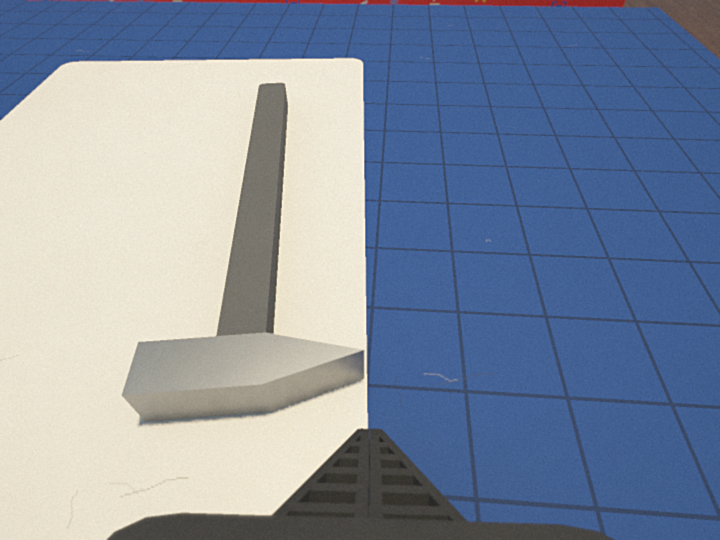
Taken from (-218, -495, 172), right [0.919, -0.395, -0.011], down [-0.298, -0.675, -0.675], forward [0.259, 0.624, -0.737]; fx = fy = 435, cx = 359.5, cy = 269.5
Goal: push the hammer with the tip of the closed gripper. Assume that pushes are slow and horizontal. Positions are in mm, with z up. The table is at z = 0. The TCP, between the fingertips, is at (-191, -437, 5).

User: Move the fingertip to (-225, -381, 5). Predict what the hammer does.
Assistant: It slides along with almost no turn.
